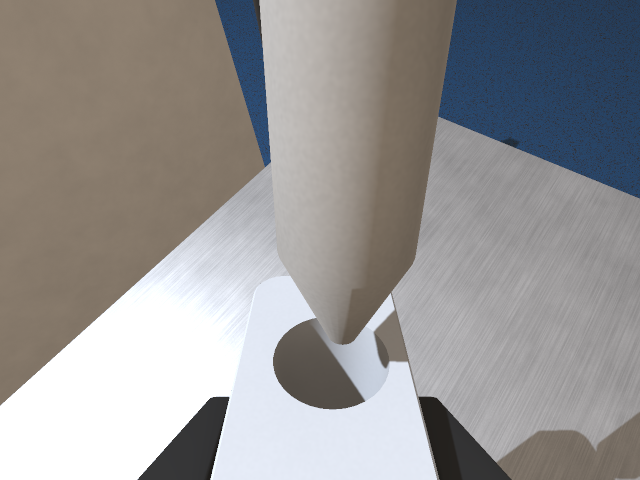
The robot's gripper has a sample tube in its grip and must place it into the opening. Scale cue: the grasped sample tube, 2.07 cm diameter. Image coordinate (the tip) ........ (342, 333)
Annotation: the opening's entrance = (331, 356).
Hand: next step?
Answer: Move the sample tube 1.9 mm left and 1.1 mm away from the camera. Then slide it straight in.
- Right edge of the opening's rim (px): (389, 359)
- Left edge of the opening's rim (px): (273, 354)
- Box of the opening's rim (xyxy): [273, 316, 389, 408]
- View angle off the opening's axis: 41 degrees
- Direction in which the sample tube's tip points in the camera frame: [0.00, 0.85, 0.52]
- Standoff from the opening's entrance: 7.4 mm
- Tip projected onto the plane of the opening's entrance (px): (340, 362)
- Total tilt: 0 degrees
